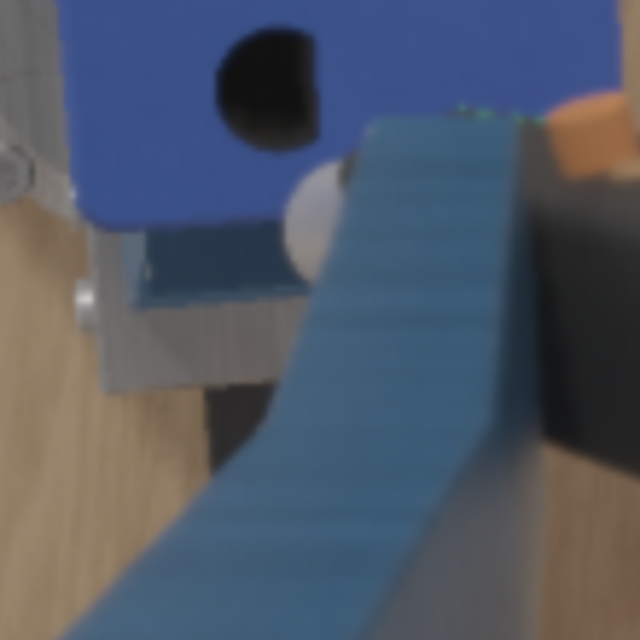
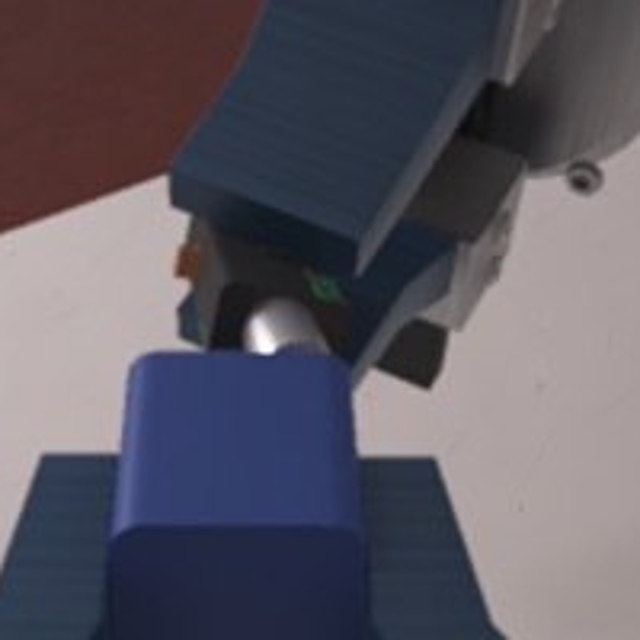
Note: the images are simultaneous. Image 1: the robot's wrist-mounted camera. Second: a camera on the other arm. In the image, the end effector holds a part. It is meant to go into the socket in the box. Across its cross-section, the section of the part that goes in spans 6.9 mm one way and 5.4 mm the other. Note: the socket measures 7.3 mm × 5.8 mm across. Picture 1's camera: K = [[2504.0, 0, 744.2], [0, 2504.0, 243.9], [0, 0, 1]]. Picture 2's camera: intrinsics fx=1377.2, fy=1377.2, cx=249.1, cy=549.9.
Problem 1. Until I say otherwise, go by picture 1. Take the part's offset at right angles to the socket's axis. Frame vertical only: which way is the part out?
Toward the bottom

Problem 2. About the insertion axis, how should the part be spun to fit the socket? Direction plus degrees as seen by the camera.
CW 13°

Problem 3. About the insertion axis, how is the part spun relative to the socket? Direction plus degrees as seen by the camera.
CCW 13°

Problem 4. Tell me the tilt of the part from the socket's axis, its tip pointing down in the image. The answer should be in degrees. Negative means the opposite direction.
6

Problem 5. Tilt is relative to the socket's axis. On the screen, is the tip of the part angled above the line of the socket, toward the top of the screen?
No

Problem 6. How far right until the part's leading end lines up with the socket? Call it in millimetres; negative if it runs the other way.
-2.0

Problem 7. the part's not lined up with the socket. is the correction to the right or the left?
to the left

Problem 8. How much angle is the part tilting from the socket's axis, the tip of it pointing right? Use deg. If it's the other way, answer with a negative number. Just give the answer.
-17

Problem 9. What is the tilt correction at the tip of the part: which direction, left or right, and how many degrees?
Right, 17°
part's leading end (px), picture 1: [345, 226]
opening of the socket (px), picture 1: [279, 90]
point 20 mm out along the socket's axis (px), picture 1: [313, 167]
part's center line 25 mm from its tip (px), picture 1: [574, 286]
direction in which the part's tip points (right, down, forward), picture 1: [-0.53, -0.11, 0.84]
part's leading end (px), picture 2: [297, 378]
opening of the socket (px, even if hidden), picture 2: [243, 470]
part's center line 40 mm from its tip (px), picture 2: [246, 253]
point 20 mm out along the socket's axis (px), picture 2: [243, 319]
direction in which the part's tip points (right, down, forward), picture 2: [0.11, 0.46, -0.88]
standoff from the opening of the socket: 14.2 mm
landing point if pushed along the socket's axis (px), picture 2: [301, 489]
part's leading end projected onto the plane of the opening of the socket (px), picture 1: [318, 166]

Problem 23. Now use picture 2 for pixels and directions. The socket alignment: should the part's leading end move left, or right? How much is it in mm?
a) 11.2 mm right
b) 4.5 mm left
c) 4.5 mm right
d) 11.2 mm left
b

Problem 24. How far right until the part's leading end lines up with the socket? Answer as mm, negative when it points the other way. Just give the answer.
-4.5

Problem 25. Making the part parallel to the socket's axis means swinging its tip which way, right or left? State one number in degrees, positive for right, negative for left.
-7

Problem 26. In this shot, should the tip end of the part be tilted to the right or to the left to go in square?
It should be tilted to the left.
